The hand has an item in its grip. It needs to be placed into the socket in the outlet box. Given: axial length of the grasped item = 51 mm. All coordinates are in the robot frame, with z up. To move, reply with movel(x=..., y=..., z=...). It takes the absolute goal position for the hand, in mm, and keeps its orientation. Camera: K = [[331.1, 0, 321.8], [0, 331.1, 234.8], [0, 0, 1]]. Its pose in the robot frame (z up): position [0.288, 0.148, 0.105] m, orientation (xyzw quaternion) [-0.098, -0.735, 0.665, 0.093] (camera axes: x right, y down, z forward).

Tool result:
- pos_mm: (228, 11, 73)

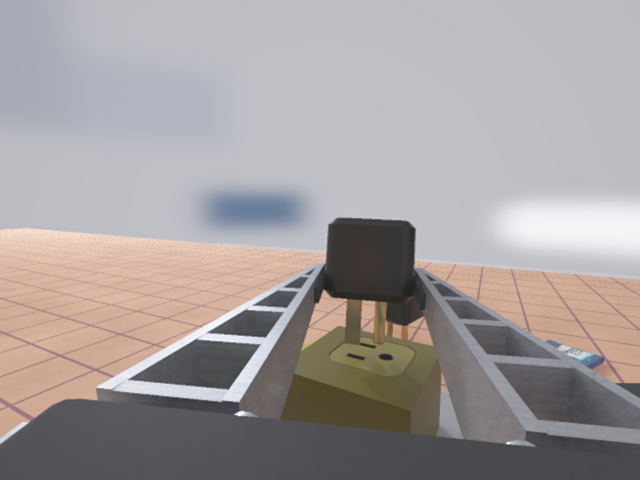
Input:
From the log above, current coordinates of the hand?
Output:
(228, 11, 73)
